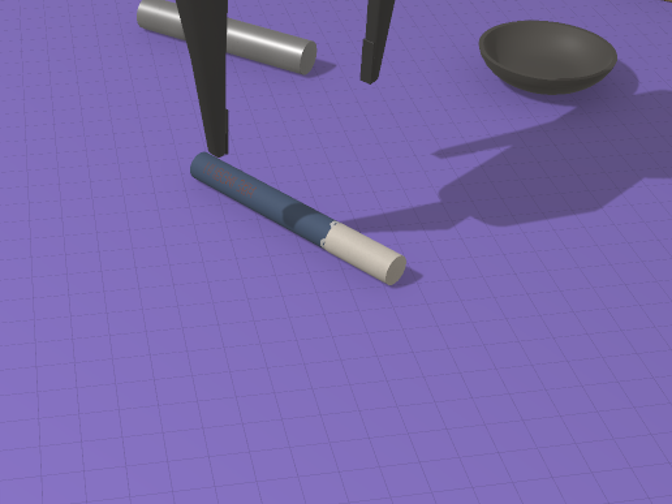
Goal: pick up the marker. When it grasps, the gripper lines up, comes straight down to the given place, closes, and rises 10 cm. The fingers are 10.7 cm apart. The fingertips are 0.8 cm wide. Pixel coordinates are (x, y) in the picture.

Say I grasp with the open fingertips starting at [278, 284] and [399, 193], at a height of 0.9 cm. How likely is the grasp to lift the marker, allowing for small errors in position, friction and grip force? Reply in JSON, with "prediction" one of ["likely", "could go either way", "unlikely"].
{"prediction": "could go either way"}
